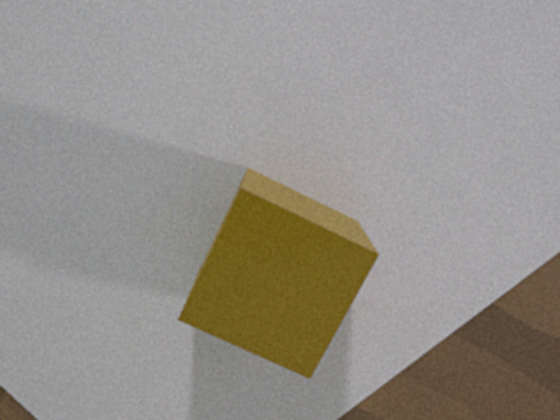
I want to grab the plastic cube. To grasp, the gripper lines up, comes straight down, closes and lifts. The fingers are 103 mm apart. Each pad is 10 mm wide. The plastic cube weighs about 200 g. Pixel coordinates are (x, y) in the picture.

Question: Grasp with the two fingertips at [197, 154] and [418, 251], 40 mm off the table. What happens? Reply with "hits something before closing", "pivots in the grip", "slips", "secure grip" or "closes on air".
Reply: secure grip
